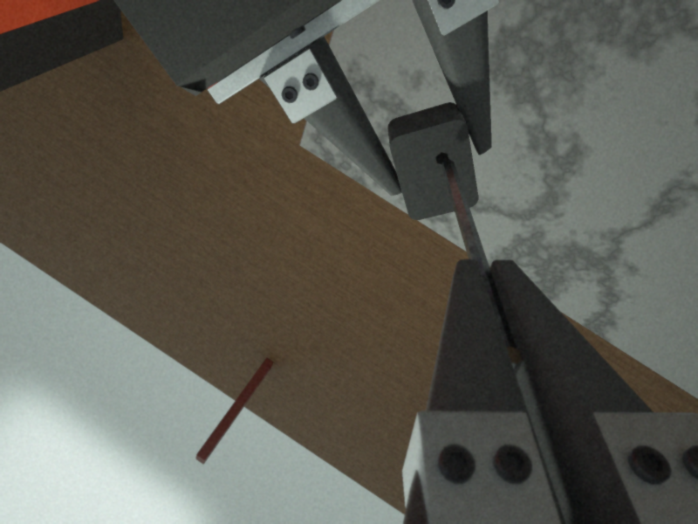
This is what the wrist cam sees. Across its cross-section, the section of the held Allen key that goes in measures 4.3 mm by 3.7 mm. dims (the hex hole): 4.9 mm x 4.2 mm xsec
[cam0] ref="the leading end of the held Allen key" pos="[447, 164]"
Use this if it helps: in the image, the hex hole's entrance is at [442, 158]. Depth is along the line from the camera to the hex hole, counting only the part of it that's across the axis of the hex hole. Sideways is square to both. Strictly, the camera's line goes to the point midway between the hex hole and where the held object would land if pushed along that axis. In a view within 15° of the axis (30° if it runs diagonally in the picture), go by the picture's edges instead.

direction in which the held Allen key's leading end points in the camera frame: [0.00, -0.68, 0.73]
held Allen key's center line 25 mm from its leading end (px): [462, 209]
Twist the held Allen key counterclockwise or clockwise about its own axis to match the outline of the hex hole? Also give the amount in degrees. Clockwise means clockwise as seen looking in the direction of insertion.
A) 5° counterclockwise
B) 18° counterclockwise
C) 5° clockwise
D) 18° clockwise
B
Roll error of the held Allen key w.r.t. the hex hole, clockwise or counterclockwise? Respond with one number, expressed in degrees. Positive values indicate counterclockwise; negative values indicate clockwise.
-18
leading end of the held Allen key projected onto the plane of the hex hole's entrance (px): [445, 157]
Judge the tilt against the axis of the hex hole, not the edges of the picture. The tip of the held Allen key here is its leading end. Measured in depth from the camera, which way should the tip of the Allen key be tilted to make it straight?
Away from the camera
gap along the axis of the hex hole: 4.8 mm
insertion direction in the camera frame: [0.02, -0.62, 0.78]
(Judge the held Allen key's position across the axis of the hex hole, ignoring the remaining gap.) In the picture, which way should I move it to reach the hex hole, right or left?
left
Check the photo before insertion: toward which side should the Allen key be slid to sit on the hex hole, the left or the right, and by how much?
The left, 1.0 mm
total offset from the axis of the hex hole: 1.0 mm
